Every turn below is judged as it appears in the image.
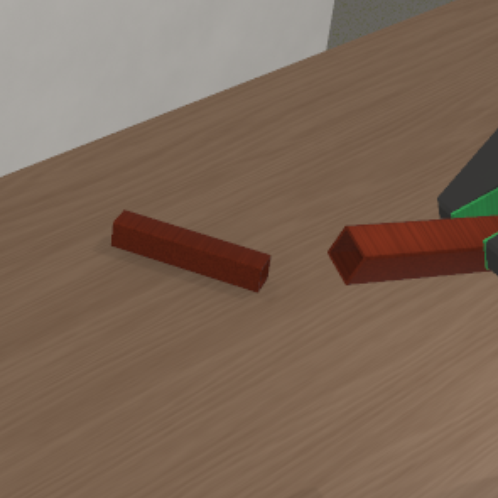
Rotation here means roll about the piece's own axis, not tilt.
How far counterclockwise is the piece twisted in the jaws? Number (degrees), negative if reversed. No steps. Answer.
-18

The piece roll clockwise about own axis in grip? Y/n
yes
